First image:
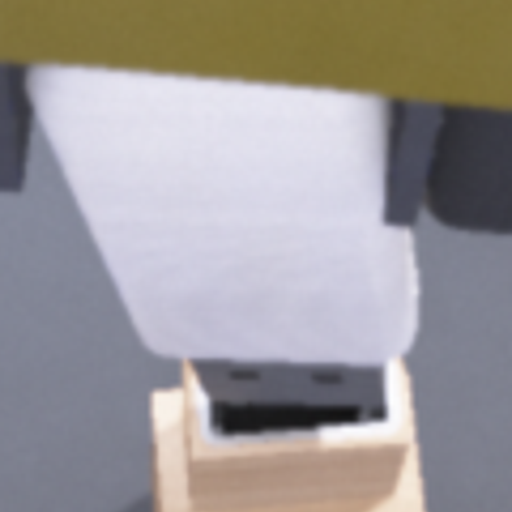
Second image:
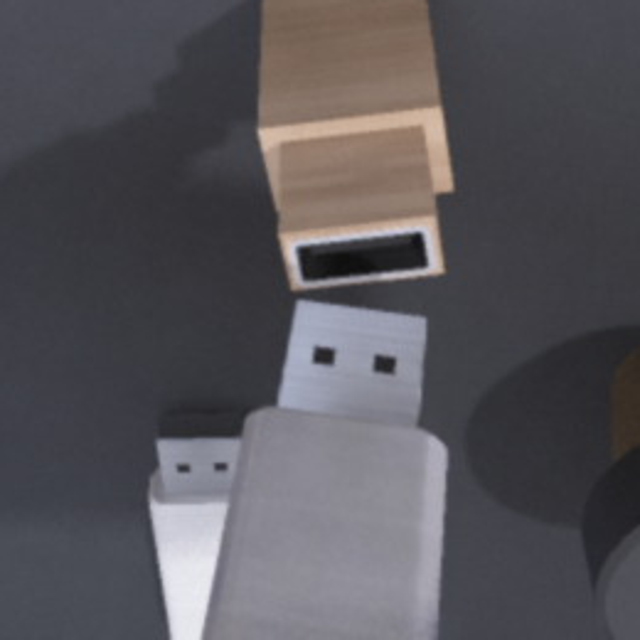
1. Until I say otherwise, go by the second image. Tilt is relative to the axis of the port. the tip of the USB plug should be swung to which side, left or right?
left
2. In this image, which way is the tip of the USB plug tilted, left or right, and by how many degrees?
Right, 8.7 degrees
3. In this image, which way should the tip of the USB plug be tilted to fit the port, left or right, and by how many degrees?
Left, 8.7 degrees
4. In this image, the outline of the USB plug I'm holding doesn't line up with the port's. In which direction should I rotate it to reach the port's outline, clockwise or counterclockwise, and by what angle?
Counterclockwise, 10.0°.
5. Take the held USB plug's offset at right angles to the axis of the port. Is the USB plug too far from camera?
Yes
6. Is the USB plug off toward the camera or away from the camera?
away from the camera
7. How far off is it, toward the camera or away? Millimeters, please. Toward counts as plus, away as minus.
-0.8 mm
